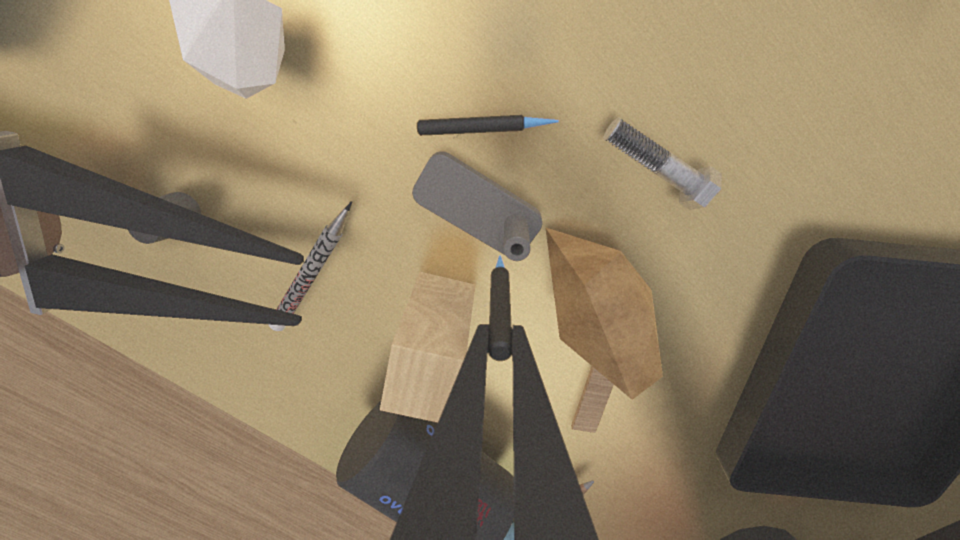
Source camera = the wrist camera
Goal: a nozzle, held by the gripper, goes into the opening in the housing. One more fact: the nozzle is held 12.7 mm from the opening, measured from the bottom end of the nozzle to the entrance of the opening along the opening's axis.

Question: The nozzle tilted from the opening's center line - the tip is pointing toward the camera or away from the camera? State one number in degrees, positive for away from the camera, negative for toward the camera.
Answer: 0.0

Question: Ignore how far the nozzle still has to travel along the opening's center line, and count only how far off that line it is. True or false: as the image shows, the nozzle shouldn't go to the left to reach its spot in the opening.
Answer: True

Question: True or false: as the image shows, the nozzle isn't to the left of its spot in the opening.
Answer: False

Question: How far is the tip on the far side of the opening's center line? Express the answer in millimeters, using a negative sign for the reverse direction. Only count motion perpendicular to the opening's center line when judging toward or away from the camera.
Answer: -2.6
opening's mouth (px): (517, 249)
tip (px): (500, 256)
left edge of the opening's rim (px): (510, 249)
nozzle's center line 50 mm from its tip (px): (500, 321)
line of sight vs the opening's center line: 24.4°
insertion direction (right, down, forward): [0.04, -0.45, 0.89]
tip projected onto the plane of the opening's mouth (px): (500, 244)
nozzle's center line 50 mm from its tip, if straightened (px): (497, 321)
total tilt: 1.0°
